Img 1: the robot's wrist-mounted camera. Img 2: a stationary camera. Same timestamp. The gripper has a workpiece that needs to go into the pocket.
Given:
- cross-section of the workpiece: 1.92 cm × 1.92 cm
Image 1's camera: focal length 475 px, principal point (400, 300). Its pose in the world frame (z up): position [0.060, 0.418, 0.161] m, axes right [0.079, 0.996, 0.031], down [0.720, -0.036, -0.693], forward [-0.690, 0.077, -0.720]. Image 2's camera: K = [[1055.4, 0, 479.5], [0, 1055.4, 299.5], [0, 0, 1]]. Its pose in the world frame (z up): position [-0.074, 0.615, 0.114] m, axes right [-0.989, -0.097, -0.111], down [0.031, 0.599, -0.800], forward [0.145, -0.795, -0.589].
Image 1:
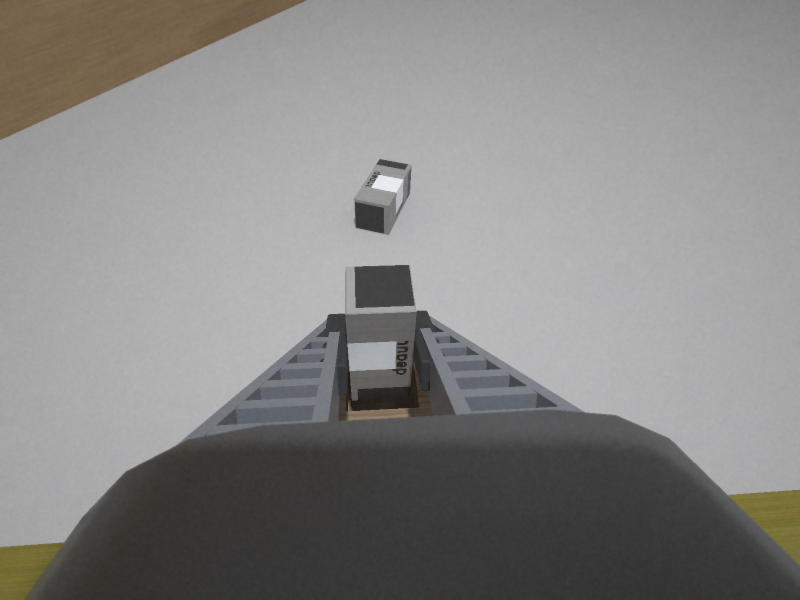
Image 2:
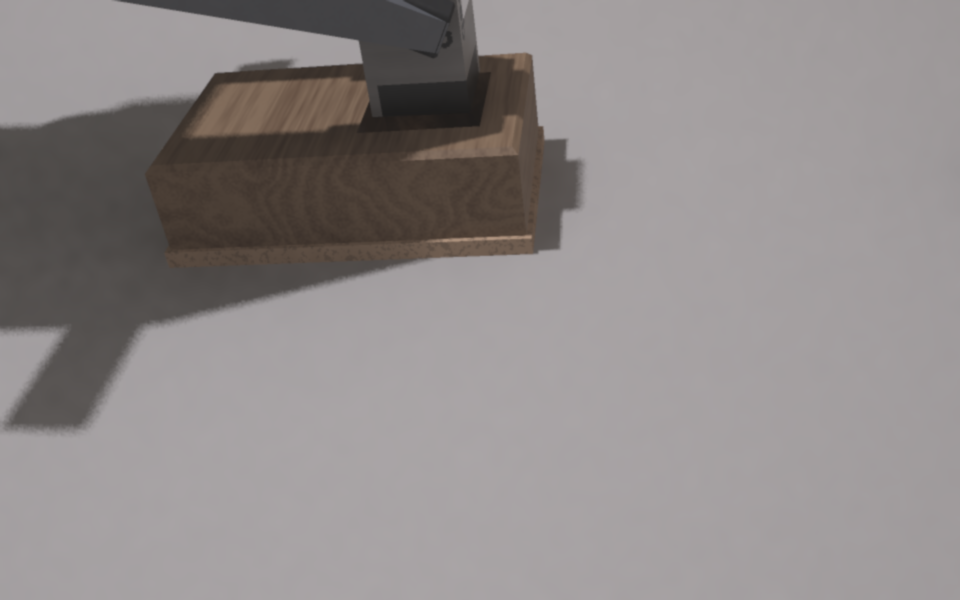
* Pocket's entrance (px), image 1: (381, 379)
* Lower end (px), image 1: (379, 375)
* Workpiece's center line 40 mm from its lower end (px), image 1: (379, 294)
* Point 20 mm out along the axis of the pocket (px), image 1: (381, 342)
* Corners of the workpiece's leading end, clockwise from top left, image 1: (351, 354), (404, 352), (409, 397), (351, 401)
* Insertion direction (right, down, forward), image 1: [-0.03, 0.69, 0.72]
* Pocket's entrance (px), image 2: (426, 101)
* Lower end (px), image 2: (427, 93)
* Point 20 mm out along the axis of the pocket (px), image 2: (411, 5)
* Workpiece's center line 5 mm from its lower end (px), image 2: (424, 70)
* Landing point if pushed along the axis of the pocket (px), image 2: (428, 100)
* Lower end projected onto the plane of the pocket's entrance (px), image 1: (379, 377)
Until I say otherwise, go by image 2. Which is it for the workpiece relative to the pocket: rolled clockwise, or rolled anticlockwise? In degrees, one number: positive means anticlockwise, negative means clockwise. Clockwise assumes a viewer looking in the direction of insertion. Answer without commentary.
0
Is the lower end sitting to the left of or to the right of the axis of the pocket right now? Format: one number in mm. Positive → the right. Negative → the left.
1
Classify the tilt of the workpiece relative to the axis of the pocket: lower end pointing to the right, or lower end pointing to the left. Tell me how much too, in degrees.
0 degrees
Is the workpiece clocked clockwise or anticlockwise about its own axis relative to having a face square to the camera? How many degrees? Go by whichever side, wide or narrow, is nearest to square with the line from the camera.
Clockwise, 11 degrees
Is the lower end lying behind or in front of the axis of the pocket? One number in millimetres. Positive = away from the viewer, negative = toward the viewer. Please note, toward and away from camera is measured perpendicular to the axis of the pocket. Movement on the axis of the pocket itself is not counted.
0
